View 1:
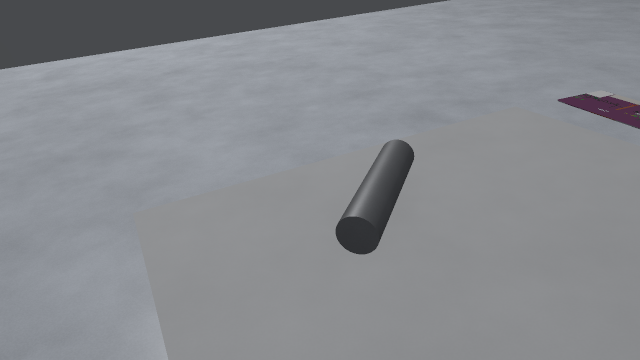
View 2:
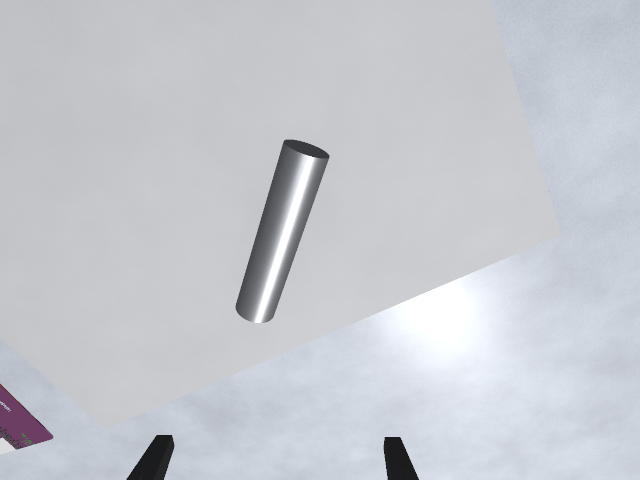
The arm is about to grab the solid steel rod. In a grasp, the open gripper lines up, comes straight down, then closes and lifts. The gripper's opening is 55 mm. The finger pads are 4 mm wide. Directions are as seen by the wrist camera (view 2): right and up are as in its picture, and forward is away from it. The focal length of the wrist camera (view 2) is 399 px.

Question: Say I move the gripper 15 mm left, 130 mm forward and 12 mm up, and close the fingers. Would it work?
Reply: No
